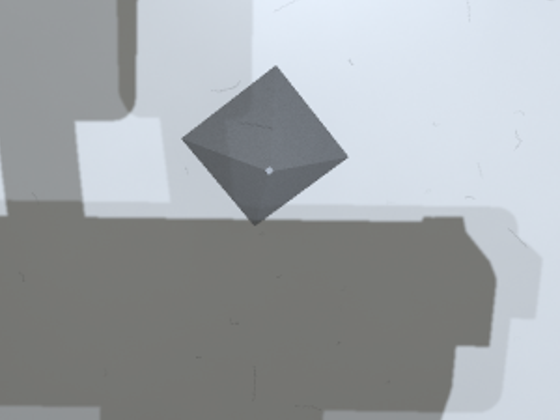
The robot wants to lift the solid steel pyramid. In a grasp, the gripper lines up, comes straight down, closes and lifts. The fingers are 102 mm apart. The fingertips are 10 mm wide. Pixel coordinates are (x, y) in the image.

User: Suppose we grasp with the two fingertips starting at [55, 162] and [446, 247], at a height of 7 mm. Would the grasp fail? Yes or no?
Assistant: Yes
